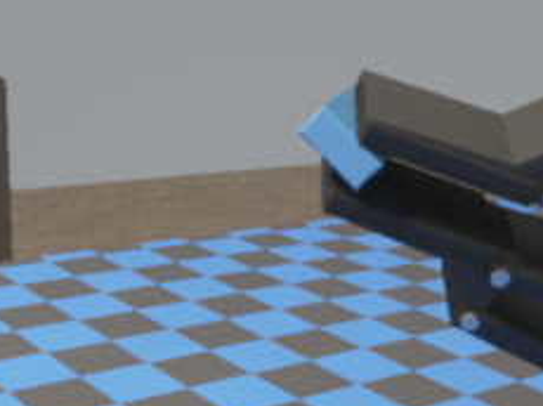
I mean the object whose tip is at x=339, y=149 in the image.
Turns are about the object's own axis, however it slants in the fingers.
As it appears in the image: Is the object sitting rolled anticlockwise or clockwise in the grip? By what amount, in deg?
16° clockwise
